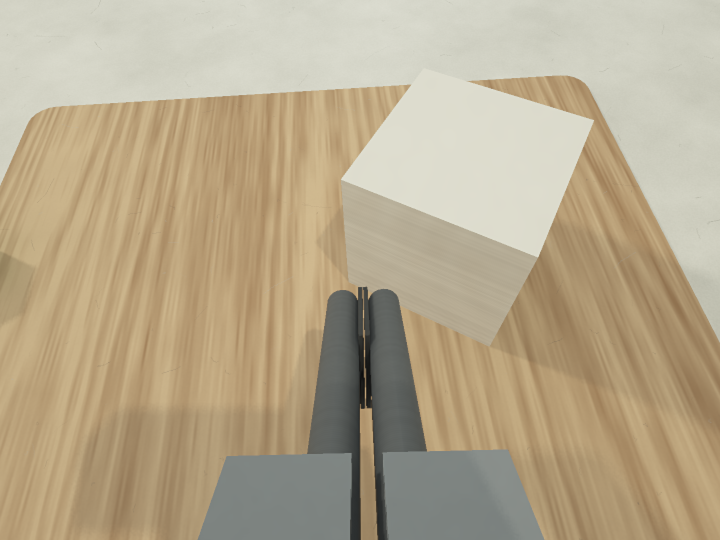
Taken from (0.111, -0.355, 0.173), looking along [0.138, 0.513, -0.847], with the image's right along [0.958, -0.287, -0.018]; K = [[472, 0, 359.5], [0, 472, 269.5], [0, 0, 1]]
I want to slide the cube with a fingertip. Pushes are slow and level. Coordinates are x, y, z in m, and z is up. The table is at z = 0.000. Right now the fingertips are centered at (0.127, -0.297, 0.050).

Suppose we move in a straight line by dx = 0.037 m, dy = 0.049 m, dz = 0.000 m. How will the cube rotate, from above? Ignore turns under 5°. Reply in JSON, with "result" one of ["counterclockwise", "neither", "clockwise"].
{"result": "clockwise"}

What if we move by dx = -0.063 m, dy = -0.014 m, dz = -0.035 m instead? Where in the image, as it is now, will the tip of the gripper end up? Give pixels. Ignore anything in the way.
(186, 458)

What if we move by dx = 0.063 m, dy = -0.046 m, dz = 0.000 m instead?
(651, 408)

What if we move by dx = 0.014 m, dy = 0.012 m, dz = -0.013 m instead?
(394, 294)

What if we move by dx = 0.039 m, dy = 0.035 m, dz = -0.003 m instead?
(442, 205)

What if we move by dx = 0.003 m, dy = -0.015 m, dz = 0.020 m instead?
(392, 334)
